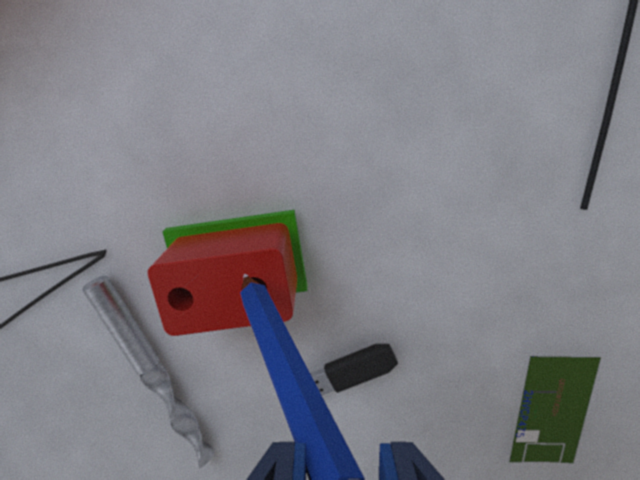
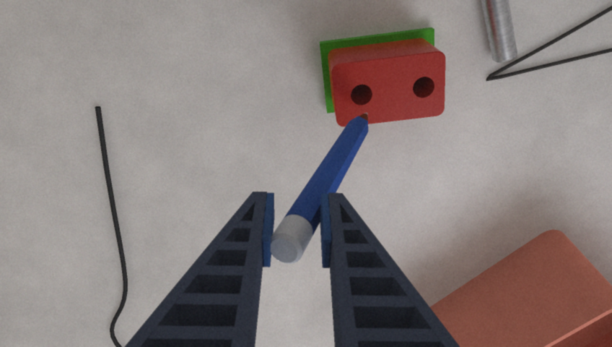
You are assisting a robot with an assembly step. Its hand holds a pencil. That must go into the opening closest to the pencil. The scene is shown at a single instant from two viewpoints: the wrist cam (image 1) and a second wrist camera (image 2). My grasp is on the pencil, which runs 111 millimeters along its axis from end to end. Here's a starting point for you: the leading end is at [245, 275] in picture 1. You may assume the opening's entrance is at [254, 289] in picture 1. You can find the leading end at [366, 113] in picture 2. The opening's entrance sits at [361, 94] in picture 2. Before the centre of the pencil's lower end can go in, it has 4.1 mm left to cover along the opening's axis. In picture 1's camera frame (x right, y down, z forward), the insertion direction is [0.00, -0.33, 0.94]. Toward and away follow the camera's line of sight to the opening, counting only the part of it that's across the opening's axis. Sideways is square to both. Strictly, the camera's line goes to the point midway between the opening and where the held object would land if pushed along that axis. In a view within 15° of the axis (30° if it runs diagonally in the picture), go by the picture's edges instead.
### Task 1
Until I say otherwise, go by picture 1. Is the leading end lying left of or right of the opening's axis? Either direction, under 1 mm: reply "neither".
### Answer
Left

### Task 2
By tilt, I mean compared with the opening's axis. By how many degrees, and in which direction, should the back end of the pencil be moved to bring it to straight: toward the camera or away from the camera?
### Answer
7°, away from the camera

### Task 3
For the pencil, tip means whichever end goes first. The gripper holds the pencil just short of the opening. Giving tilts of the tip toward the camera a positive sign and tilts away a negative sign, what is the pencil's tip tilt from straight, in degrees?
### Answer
-7°

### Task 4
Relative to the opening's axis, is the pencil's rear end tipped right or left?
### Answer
Right

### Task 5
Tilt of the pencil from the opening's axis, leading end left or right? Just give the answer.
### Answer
Left
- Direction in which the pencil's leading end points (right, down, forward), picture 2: [0.31, -0.43, 0.85]
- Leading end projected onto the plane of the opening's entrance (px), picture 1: [246, 270]
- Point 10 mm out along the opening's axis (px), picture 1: [250, 301]
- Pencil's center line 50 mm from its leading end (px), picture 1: [276, 345]

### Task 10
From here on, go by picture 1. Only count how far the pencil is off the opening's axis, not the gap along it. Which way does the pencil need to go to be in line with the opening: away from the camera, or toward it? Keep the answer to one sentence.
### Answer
It needs to go away from the camera.

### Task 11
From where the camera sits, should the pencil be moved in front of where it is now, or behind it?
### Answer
behind
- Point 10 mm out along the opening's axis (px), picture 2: [364, 101]
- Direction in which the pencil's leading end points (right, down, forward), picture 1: [-0.32, -0.30, 0.90]
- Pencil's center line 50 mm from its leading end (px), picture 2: [340, 155]
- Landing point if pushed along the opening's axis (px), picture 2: [365, 110]
